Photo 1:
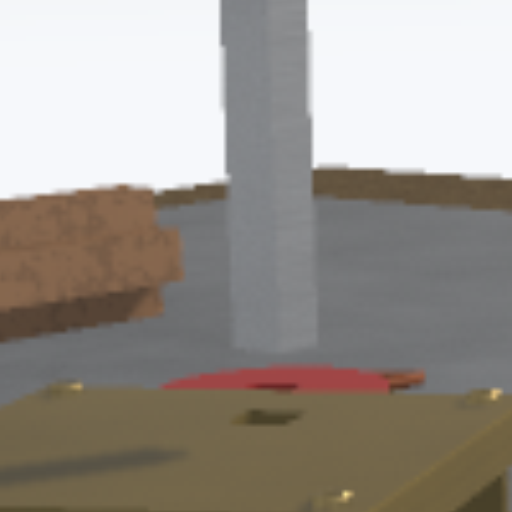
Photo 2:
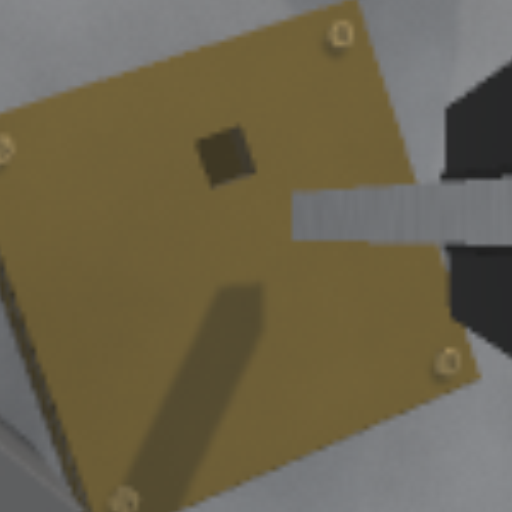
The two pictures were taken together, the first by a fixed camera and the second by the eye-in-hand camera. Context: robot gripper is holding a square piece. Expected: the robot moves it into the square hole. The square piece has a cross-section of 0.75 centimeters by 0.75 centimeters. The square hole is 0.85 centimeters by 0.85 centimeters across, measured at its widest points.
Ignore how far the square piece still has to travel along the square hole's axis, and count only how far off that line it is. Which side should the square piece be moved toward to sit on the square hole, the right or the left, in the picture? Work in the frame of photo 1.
left

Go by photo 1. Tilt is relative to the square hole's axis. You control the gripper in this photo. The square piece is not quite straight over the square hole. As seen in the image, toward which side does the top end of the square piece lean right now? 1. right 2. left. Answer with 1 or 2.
1

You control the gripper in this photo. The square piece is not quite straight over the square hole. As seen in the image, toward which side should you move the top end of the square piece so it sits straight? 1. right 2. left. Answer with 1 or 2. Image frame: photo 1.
2

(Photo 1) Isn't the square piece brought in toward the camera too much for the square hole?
Yes
